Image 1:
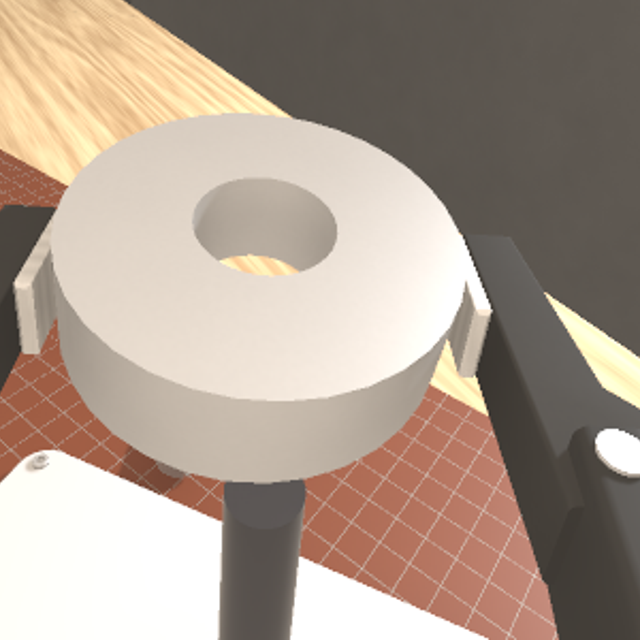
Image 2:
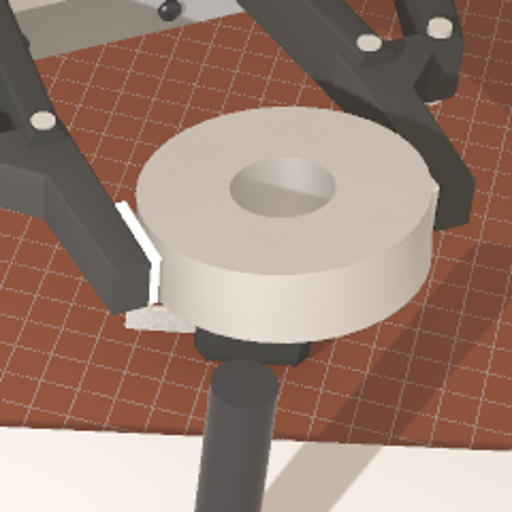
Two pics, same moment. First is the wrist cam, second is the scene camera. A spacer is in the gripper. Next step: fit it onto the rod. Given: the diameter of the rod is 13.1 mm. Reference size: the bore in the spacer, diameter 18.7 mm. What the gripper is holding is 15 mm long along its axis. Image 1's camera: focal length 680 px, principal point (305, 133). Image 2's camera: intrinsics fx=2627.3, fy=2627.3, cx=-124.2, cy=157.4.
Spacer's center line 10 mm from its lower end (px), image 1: (261, 250)
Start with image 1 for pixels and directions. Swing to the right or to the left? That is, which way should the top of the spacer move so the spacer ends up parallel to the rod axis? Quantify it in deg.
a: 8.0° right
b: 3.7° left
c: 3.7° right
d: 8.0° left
b
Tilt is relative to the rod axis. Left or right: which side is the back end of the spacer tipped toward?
Right
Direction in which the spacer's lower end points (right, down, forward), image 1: [-0.14, 0.83, 0.55]
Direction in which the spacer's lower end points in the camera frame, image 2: [0.11, 0.82, 0.56]
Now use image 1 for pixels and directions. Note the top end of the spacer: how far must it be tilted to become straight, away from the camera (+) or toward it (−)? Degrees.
9.2°
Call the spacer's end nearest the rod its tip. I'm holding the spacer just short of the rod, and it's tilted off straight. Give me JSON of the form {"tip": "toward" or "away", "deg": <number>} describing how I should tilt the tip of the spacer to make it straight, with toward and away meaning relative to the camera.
{"tip": "toward", "deg": 9.2}
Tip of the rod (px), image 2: (244, 384)
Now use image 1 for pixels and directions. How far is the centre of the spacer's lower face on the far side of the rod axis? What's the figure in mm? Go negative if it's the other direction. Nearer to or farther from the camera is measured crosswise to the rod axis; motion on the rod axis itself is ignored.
2.3
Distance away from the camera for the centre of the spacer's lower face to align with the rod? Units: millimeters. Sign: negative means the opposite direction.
-2.3
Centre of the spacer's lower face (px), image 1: (254, 302)
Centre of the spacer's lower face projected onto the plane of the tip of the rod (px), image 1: (244, 477)
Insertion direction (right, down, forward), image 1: [-0.07, 0.91, 0.41]
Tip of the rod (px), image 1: (265, 490)
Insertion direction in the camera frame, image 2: [0.00, 0.75, 0.66]
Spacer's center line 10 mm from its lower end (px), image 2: (283, 209)
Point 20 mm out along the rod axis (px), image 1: (271, 395)
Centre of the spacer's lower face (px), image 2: (284, 254)
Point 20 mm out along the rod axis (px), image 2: (254, 309)
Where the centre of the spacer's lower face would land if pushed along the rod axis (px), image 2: (266, 388)
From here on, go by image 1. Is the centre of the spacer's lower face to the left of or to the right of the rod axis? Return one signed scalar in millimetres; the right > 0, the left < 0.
-3.4
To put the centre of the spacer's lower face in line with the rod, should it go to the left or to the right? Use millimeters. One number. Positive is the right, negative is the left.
3.4
